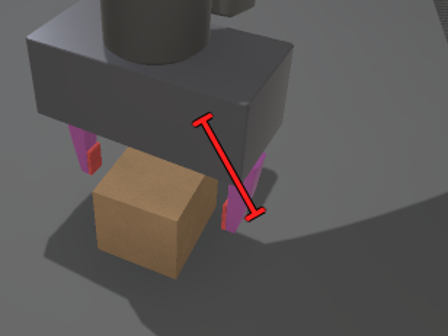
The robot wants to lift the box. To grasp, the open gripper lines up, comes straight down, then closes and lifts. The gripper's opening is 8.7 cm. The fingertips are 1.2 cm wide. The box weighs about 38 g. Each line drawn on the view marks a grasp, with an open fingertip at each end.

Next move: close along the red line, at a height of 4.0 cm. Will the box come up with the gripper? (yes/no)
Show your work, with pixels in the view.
Open fingertips: [202, 119] and [255, 214]
Way in: clear.
The fingers overlap it by 0.8 cm from their tips.
They meet a corner or a slope.
That's too steep for friction to hold.
Answer: no
